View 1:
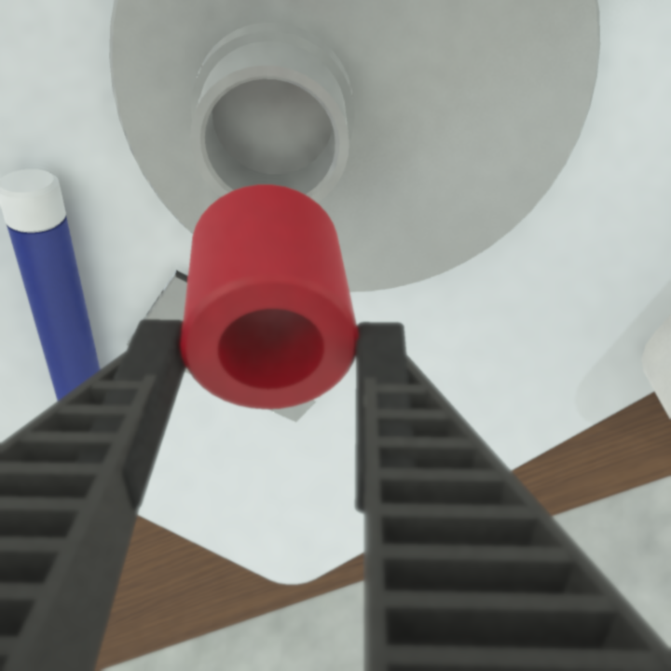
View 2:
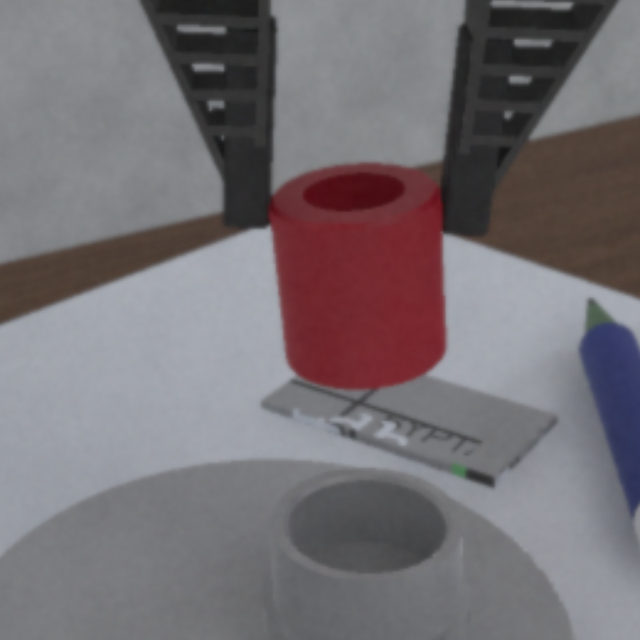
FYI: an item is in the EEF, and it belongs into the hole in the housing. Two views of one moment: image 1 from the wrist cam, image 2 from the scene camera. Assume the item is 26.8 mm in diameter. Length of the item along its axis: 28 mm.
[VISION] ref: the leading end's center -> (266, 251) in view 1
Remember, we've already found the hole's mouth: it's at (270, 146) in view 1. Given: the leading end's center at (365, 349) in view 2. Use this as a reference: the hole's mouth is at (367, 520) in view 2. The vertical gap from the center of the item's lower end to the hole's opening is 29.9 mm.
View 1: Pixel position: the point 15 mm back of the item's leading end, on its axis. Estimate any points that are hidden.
(268, 300)
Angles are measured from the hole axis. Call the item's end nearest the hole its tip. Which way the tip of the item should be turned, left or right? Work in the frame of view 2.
It should be turned to the left.
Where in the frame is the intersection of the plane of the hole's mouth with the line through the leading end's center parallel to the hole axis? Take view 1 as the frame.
(272, 176)
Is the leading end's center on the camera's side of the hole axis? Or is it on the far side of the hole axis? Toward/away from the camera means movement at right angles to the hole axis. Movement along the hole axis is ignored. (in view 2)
Far side
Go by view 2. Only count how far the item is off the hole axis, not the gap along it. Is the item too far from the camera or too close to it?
Too far from the camera, by 6.9 mm.
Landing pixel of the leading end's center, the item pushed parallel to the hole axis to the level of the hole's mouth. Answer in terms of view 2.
(363, 498)
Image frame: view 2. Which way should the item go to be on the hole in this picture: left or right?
right
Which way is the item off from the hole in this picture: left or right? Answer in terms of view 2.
left
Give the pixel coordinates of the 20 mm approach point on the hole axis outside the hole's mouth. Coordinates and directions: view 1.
(265, 191)
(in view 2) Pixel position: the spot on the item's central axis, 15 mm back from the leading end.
(359, 266)
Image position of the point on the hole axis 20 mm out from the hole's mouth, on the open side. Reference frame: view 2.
(368, 421)
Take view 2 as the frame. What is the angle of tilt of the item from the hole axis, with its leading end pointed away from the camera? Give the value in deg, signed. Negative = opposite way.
1
